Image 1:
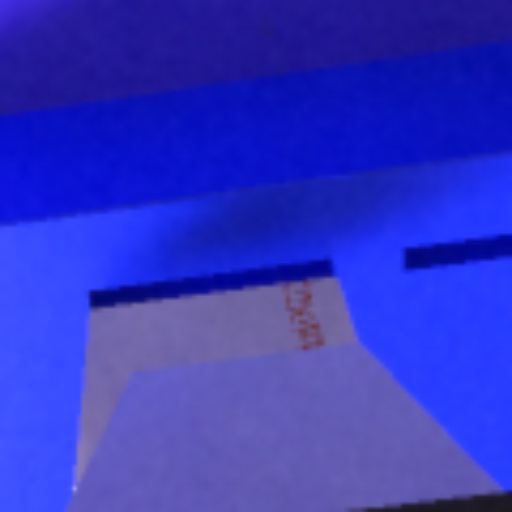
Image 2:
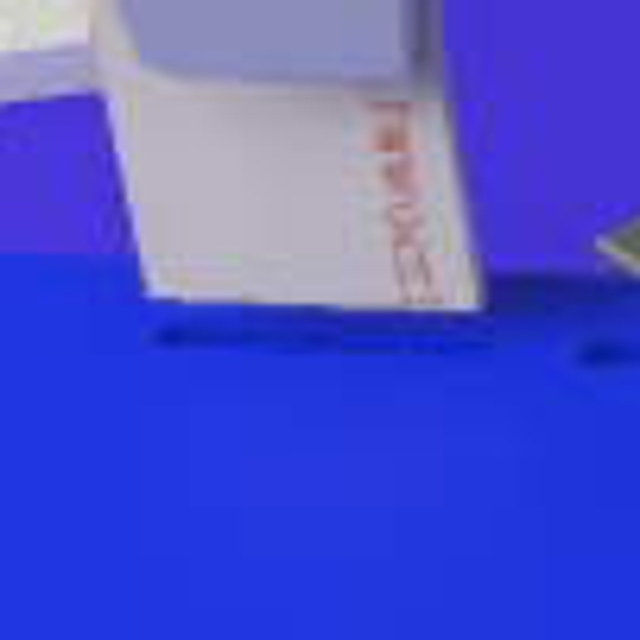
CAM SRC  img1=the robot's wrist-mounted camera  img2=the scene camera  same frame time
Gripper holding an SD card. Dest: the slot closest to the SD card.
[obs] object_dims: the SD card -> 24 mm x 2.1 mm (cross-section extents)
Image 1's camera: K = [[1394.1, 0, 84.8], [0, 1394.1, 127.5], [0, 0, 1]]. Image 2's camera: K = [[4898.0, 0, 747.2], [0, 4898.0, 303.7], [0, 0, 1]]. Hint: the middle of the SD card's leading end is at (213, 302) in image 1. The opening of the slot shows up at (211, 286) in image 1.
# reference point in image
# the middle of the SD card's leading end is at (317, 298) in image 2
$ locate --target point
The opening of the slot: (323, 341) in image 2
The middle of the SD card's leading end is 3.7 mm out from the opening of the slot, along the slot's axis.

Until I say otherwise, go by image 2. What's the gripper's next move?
It's lined up and straight, so slide it straight in.
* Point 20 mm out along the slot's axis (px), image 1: (221, 383)
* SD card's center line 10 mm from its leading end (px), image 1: (219, 349)
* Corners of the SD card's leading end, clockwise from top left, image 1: (89, 308), (337, 275), (339, 295), (92, 328)
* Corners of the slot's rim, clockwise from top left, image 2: (165, 324), (495, 338), (486, 358), (154, 344)
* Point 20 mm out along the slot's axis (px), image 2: (277, 100)
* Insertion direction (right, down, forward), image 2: [0.11, 0.82, 0.56]
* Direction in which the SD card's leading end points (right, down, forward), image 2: [0.11, 0.82, 0.56]
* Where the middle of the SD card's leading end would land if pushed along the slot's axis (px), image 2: (325, 341)
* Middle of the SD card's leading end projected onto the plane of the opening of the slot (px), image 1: (212, 286)
